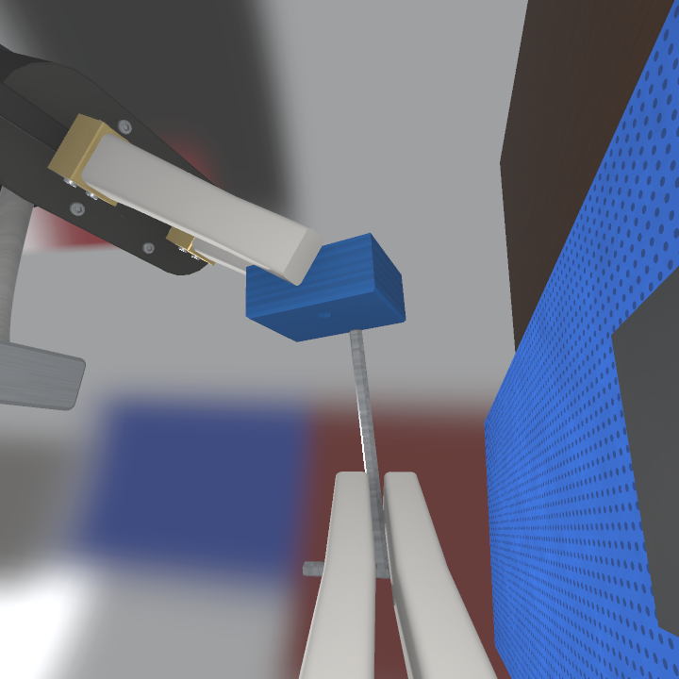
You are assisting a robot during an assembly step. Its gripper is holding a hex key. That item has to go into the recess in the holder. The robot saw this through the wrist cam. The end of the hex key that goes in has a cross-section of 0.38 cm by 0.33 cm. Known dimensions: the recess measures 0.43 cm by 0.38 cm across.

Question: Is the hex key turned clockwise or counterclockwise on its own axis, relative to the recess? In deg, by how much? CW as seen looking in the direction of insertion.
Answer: Unclear from this view: somewhere between 22 degrees clockwise and 14 degrees counterclockwise. A closer look or another angle would help.

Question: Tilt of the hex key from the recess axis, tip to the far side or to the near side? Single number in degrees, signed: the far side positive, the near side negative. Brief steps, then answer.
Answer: If it were straight, the hex key would be seen about 72° from end-on
It's seen about 79° from end-on
Its tail end leans 79 - 72 = 7° to the far side, so its tip points to the near side
Answer: -7

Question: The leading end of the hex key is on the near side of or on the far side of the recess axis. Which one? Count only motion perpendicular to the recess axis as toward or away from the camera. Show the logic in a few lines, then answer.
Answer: Tip at [355, 330], recess at [324, 315]
Gap along the axis ≈ 3.9 mm
Pushed straight in, it lands at [354, 317]
Its miss has a component of 4.1 px to the far side
Scale that way ≈ 1.22 px/mm
Offset = 4.1 / 1.22 = 3.4 mm
Answer: Far side

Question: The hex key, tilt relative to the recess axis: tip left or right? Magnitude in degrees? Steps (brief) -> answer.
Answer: Tip at [355, 330]
50 mm back along its center line: [376, 513]
If it were straight, that would be at [367, 518]
The difference has a component of 10.4 px right
At about 3.86 px/mm, that's 10.4 / 3.86 = 2.7 mm
Its tail end leans asin(2.7 / 50) = 3° that way, so its tip points left
Answer: 3 degrees left
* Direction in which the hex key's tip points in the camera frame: [-0.11, -0.98, 0.17]
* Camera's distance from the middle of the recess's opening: 12.1 cm
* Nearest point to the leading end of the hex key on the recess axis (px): [325, 328]
